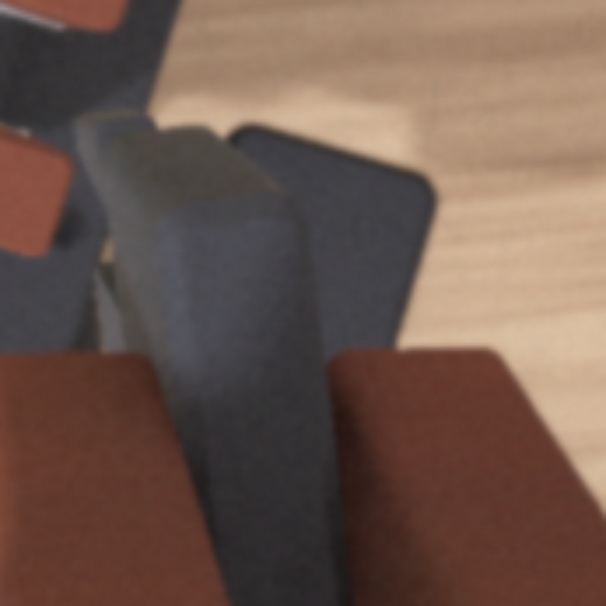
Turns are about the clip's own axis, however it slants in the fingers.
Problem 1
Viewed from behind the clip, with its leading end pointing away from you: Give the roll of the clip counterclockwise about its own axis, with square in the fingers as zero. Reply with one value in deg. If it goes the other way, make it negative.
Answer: 7.4
